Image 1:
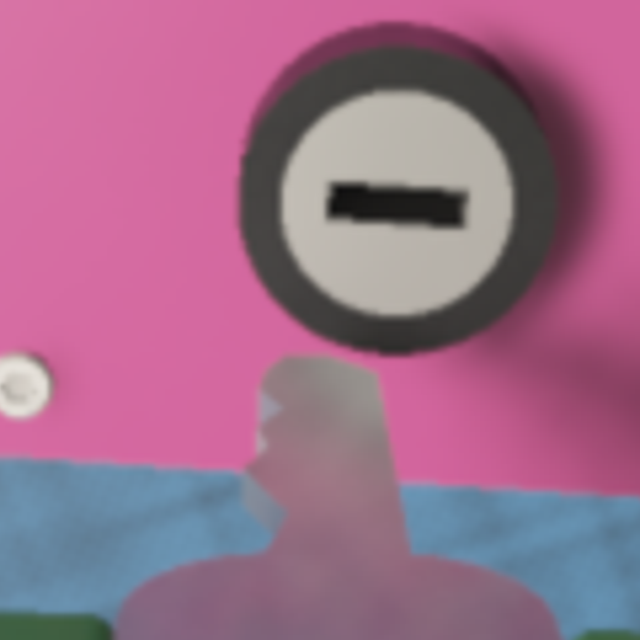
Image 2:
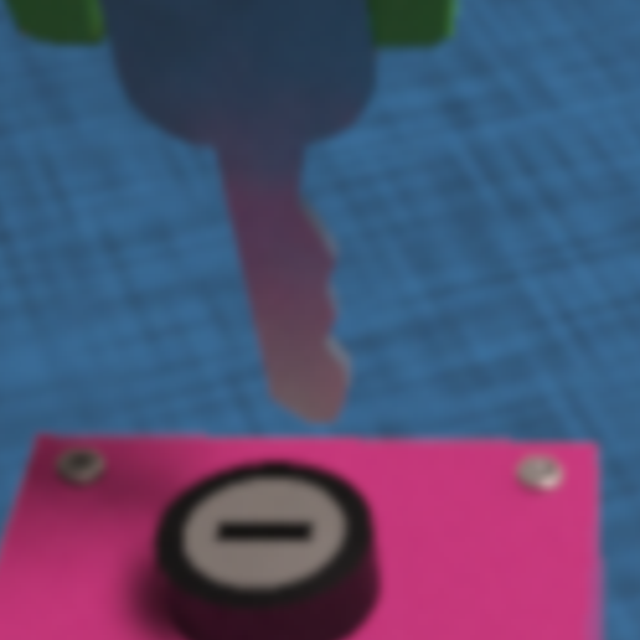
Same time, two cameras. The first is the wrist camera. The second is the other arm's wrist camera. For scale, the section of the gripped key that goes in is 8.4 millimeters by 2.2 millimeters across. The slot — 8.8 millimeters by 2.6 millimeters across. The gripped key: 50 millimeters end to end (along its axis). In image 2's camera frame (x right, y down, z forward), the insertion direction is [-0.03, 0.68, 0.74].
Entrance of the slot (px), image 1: [396, 205]
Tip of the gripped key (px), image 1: [305, 370]
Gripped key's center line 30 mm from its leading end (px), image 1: [329, 588]
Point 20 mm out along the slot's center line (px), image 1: [404, 304]
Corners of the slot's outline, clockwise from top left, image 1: [327, 179], [469, 189], [465, 230], [324, 220]
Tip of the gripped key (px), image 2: [323, 414]
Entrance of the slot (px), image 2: [264, 532]
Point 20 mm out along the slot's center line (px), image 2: [233, 359]
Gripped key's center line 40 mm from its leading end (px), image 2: [240, 18]
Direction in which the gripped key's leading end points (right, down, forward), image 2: [0.02, 0.69, 0.72]
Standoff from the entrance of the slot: 6.4 mm
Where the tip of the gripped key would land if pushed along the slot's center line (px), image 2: [331, 467]
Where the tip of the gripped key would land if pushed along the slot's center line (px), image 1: [306, 337]
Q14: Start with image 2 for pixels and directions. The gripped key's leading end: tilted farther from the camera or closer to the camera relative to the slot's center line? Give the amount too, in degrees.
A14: Closer, 2°
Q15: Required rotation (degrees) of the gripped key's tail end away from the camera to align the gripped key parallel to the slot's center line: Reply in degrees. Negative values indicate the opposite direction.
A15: -2
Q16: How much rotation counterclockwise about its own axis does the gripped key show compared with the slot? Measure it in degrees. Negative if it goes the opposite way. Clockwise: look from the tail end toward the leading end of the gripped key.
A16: 2
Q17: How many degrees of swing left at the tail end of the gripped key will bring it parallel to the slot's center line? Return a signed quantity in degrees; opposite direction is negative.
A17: -3
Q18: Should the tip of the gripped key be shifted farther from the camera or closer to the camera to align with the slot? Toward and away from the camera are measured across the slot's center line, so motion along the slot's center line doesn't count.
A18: Closer
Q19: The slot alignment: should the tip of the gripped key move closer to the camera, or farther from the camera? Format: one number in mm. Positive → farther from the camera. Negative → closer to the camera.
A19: -7.7
